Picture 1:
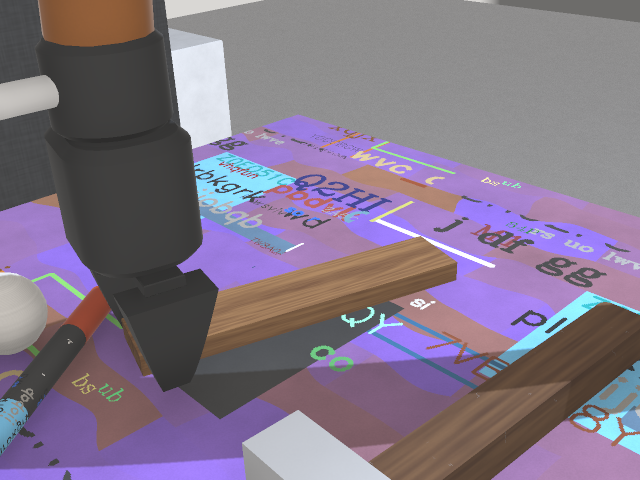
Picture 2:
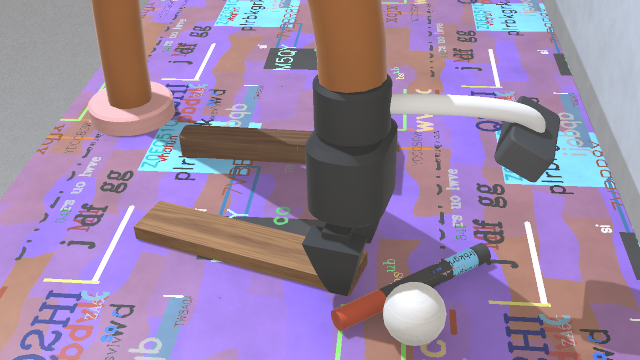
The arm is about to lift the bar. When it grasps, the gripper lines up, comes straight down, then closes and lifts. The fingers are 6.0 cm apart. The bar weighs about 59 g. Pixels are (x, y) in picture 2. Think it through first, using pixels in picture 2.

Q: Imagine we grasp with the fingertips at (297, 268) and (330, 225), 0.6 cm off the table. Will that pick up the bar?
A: Way in: a finger hits the bar at (289, 260).
Answer: No.
